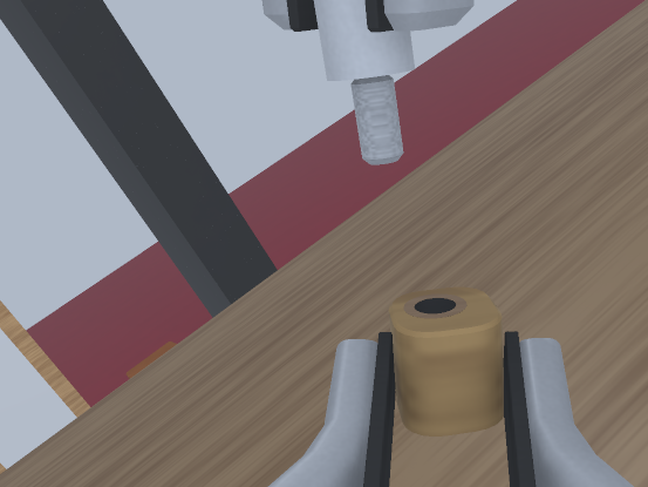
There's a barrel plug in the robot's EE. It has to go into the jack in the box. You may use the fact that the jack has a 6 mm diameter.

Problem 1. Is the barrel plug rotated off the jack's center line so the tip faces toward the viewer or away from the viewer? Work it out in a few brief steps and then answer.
If it were straight, the barrel plug would be seen about 78° from end-on
It's seen about 81° from end-on
Its tail end leans 81 - 78 = 3° away from the viewer, so its tip points toward the viewer
Answer: Toward

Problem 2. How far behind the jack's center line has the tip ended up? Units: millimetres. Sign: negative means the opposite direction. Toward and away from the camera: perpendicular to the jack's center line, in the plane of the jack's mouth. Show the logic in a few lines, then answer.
Tip at (383, 161), jack at (435, 305)
Gap along the axis ≈ 21.2 mm
Pushed straight in, it lands at (396, 309)
Its miss has a component of 1.0 px toward the viewer
Scale that way ≈ 2.66 px/mm
Offset = 1.0 / 2.66 = 0.4 mm
Answer: -0.4

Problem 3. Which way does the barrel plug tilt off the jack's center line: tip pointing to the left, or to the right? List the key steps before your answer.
Tip at (383, 161)
10 mm back along its center line: (372, 82)
If it were straight, that would be at (377, 82)
The difference has a component of 4.8 px to the left
At about 7.87 px/mm, that's 4.8 / 7.87 = 0.6 mm
Its tail end leans asin(0.6 / 10) = 3° that way, so its tip points to the right
Answer: Right

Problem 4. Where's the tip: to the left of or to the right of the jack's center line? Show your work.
Tip at (383, 161), jack at (435, 305)
Gap along the axis ≈ 21.2 mm
Pushed straight in, it lands at (396, 309)
Its miss has a component of 38.8 px to the left
Scale that way ≈ 6.96 px/mm
Offset = 38.8 / 6.96 = 5.6 mm
Answer: Left

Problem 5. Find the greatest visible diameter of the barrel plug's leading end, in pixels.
29

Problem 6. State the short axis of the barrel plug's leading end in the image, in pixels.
5

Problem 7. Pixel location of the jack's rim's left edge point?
(414, 307)

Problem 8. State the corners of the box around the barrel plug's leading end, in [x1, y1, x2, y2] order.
[369, 158, 398, 164]

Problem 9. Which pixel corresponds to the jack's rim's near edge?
(436, 314)

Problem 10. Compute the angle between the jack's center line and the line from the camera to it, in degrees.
68

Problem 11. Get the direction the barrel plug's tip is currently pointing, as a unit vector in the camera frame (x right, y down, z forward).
[0.12, 0.92, 0.38]
